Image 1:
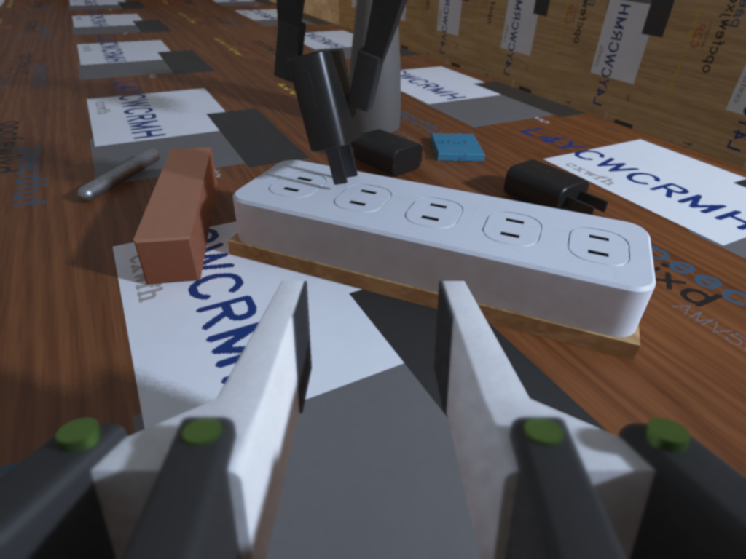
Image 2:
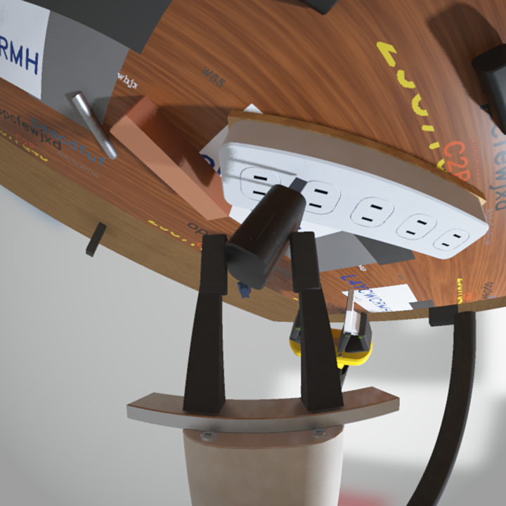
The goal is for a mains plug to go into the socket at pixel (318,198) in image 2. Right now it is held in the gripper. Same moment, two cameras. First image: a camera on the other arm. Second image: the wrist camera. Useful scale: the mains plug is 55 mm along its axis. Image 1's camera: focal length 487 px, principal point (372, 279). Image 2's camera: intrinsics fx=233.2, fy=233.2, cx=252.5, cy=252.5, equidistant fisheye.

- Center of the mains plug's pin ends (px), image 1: (346, 180)
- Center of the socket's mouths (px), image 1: (363, 197)
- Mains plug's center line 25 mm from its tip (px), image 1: (332, 125)
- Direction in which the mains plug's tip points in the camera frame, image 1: [0.22, 0.90, 0.37]
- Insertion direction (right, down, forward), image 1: [-0.03, 0.82, 0.58]
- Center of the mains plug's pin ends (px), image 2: (299, 189)
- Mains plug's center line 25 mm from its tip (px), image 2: (278, 220)
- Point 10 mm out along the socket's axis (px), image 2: (316, 213)
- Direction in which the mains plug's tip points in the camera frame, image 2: [0.51, -0.72, 0.47]
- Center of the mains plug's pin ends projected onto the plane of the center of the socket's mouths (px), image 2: (300, 185)
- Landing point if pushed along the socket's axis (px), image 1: (346, 186)
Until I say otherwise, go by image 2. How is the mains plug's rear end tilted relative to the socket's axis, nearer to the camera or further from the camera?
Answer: Nearer
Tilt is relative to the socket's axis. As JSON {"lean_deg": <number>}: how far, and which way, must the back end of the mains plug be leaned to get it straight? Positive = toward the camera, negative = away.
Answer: {"lean_deg": -9}
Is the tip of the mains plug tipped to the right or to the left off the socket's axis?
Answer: Right
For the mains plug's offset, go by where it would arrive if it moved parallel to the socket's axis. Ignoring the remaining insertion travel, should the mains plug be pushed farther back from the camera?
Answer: Yes.
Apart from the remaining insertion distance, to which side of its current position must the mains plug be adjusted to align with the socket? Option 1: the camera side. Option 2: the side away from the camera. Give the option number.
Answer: 2
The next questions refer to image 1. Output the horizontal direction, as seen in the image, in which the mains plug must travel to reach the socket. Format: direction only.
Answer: right
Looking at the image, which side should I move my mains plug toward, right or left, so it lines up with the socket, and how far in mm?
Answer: Right, 7.7 mm
